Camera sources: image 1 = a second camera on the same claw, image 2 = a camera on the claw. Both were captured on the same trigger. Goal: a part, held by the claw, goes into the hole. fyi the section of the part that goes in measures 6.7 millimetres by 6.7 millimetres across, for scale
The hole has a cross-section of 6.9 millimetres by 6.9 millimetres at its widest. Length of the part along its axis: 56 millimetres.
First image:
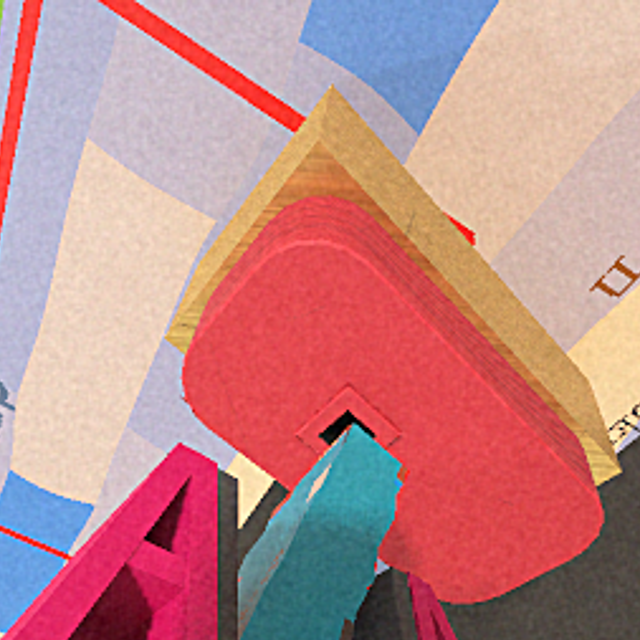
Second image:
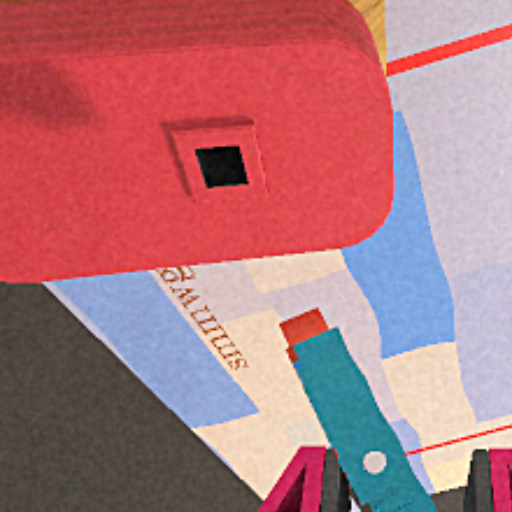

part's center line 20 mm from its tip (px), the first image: (314, 540)
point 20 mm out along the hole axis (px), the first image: (341, 512)
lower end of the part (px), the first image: (353, 458)
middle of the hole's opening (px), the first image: (347, 435)
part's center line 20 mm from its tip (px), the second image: (350, 421)
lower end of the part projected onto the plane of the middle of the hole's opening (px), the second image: (290, 221)
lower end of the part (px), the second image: (303, 328)
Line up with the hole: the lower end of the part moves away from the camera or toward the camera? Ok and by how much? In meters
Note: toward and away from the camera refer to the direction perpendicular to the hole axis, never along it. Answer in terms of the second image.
0.0106 m toward
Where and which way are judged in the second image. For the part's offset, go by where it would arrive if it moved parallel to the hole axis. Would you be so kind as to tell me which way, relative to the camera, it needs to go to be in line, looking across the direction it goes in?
Toward the camera
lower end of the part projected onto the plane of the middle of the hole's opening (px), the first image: (360, 352)
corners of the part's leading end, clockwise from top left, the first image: (350, 423), (391, 458), (356, 492), (317, 459)
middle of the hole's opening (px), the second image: (222, 167)
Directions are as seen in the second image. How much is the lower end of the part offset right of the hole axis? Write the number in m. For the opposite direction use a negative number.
0.0109
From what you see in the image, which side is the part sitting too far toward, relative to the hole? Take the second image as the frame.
The right
